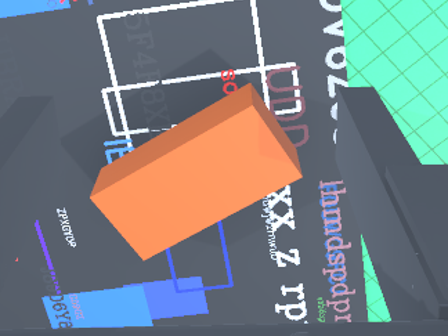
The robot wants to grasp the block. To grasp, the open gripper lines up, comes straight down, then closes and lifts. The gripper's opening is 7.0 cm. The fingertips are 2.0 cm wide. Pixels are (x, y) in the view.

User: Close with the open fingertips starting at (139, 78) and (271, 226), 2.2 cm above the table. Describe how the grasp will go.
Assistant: The fingers miss it, and close on air.
